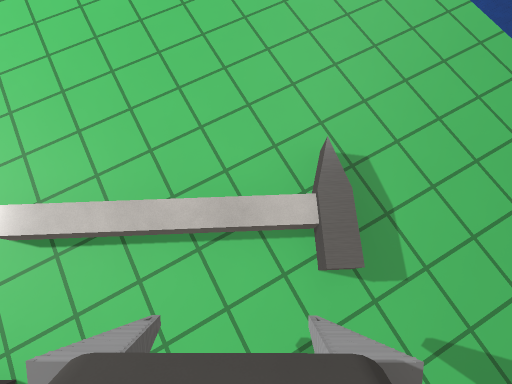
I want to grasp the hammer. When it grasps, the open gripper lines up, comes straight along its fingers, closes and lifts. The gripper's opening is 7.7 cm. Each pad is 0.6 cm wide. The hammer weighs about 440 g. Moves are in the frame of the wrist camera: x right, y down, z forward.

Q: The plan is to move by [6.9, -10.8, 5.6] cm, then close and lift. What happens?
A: The fingers miss it, and close on air.

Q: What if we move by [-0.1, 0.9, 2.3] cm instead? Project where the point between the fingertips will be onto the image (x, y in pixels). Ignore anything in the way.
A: [236, 317]

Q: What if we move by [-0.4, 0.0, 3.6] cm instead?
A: [233, 294]

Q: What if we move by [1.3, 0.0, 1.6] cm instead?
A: [259, 307]

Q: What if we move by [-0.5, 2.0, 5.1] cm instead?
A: [232, 315]

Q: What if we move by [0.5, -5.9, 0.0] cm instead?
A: [245, 207]

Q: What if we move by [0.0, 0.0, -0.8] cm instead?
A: [233, 327]

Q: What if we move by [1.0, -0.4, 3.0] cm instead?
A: [253, 292]
